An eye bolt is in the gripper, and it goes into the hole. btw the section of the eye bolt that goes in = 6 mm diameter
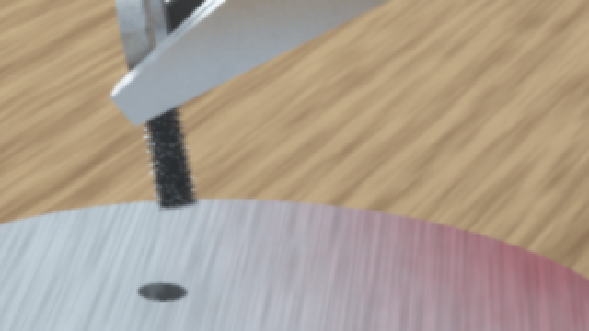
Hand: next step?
Tilt the eye bolt's top 11° to the right and 15° nearer to the camera, pivoting on its tip. Move the eye bolt 1.8 mm to the left and 0.8 mm further from the camera. Then push it straight in.
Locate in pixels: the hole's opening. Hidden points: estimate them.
[162, 291]
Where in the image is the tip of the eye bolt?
[177, 207]
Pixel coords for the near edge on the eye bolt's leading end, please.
[176, 209]
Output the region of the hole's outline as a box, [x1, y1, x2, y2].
[137, 282, 187, 301]
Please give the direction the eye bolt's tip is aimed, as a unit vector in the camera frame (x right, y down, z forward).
[0.18, 0.98, 0.07]
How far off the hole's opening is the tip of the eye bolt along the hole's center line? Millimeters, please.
12.4 mm
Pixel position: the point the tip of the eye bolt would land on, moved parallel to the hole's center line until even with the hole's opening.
[176, 294]
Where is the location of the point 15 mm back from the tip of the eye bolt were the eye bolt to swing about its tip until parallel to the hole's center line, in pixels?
[180, 99]
